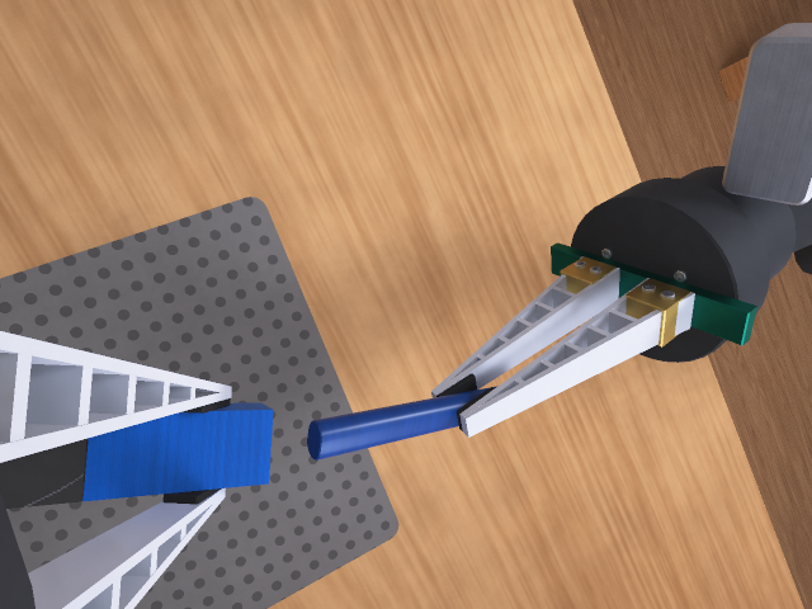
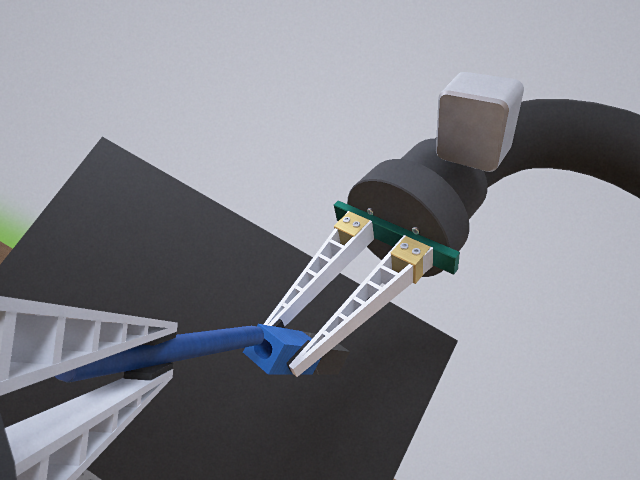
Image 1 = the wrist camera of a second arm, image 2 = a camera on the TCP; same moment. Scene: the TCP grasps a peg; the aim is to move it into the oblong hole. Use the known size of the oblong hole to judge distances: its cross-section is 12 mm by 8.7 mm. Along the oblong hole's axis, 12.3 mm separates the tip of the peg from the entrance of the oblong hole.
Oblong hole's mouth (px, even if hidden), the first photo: (264, 440)
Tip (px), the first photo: (313, 440)
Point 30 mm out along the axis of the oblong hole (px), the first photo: (362, 435)
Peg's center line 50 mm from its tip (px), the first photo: (447, 412)
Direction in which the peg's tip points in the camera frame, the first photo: [-0.80, 0.04, -0.59]
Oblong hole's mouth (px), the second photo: (262, 348)
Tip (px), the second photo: (254, 335)
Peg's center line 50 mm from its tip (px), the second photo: (167, 349)
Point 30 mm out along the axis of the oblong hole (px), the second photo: (220, 344)
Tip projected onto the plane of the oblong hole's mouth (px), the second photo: (270, 337)
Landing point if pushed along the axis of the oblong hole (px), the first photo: (269, 443)
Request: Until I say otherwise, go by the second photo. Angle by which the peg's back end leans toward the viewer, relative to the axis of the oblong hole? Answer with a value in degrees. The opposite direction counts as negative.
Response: 2.5
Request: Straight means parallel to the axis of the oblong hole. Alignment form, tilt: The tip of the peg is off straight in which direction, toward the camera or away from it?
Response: The tip is off straight by 2.5° away from the camera.
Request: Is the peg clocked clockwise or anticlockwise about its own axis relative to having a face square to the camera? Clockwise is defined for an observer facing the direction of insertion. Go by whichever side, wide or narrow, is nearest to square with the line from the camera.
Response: Clockwise
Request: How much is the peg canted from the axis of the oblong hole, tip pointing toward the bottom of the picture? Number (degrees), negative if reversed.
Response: -10.0
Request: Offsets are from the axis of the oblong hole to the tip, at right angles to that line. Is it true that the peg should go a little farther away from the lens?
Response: Yes
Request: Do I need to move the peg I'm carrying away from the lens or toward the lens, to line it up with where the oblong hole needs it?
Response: I need to move it away from the lens.
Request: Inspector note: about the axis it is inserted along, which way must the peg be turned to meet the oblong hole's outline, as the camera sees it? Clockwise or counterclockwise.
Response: clockwise
